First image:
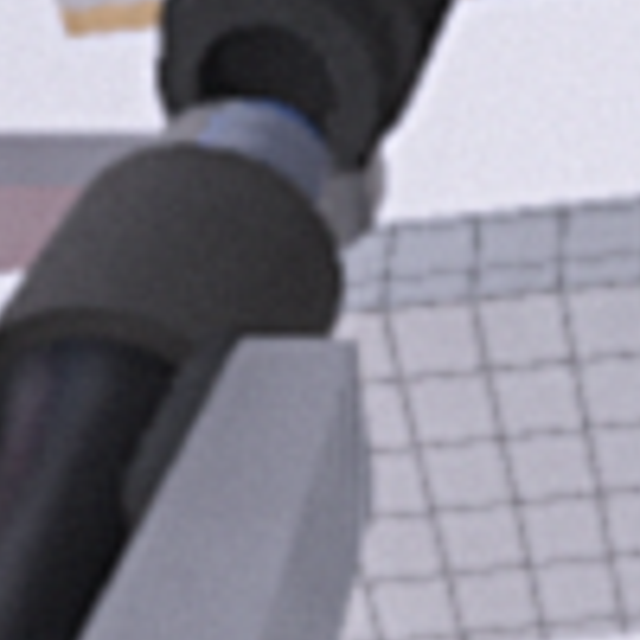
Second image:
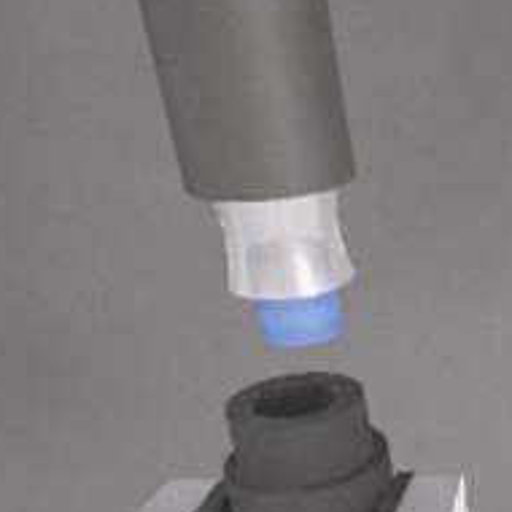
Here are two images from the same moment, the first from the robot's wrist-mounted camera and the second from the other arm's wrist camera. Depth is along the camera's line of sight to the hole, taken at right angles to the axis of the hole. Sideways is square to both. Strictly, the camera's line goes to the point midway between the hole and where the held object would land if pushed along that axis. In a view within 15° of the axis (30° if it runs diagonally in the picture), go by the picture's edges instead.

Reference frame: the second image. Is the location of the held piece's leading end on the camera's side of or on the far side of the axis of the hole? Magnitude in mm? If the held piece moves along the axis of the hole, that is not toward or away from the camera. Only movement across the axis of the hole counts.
0.6 mm to the far side
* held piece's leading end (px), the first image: [265, 159]
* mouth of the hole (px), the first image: [266, 89]
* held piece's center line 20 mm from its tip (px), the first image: [181, 314]
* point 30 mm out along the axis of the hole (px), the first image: [135, 314]
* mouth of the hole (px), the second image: [295, 399]
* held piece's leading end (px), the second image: [302, 331]
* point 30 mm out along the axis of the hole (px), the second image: [230, 91]
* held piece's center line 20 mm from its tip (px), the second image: [260, 124]
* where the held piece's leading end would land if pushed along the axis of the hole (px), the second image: [315, 393]
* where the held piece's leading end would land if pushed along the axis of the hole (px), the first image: [290, 114]
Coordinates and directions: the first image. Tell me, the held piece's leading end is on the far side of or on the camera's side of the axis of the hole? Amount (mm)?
0.7 mm to the far side
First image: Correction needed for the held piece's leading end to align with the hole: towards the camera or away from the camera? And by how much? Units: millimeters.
0.7 mm towards
